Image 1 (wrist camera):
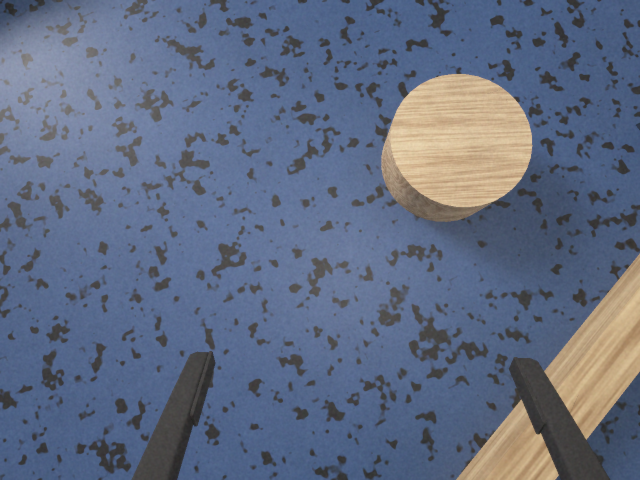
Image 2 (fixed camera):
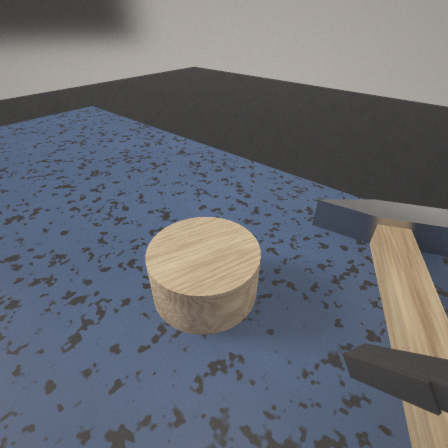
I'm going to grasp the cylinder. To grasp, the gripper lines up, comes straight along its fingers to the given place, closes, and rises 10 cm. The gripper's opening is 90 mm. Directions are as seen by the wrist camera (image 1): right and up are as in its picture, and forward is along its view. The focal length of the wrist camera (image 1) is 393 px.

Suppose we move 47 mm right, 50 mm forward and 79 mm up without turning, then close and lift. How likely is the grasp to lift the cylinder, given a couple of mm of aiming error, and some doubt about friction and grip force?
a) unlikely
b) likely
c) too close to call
b

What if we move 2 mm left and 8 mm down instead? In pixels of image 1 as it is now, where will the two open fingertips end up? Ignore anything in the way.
(206, 381) and (503, 387)

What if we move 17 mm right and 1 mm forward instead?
(269, 356) and (565, 361)

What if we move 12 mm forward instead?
(223, 346) and (493, 351)

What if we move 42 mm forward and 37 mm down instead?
(241, 415) and (460, 420)

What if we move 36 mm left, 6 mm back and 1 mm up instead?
(84, 357) and (393, 363)

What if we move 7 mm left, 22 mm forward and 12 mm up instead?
(210, 305) and (460, 309)

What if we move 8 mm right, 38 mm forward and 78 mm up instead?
(259, 136) and (484, 137)
